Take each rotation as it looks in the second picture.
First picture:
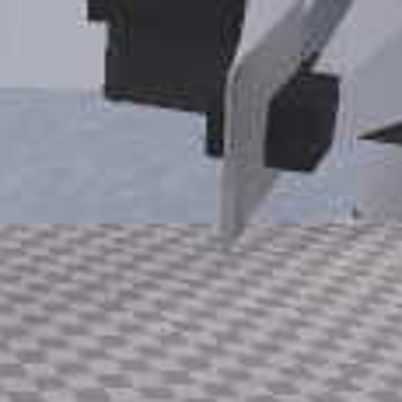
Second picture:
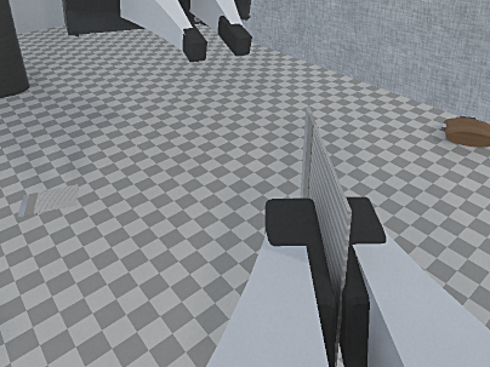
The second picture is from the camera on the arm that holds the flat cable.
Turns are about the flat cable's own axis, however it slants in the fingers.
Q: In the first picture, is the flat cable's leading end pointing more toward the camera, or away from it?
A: Toward
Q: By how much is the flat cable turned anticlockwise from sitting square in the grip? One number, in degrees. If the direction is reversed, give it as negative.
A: -4
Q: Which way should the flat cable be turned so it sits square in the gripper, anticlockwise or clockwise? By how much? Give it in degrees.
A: Anticlockwise, 4 deg
